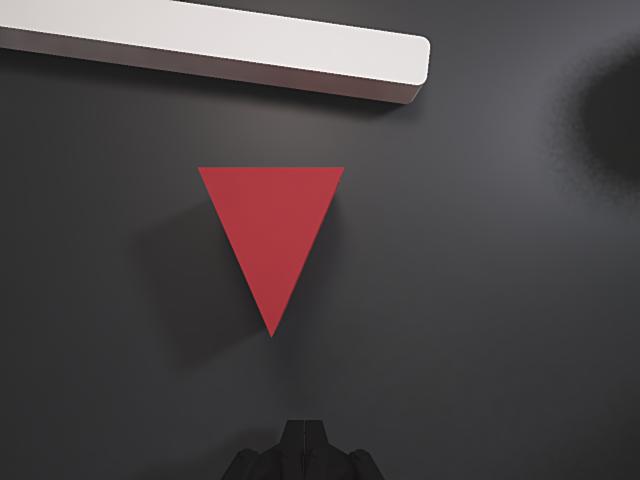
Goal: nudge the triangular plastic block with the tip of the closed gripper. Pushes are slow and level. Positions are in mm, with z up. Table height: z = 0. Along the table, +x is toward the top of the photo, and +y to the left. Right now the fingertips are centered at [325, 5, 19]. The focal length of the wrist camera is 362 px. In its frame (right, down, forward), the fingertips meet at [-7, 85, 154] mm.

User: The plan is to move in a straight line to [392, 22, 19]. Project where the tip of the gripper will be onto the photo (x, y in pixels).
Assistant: [266, 282]

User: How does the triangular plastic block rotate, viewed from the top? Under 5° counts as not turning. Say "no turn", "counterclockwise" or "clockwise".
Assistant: clockwise

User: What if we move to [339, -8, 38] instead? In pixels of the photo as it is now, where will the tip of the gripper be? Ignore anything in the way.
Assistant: [338, 424]

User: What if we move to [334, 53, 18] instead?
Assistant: [191, 419]
